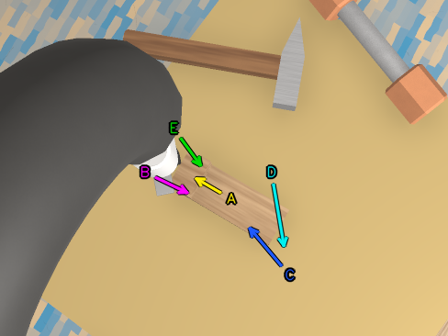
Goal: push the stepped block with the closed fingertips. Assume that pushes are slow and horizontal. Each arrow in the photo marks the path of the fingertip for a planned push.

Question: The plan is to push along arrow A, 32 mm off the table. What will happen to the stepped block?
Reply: It slides along with almost no turn.
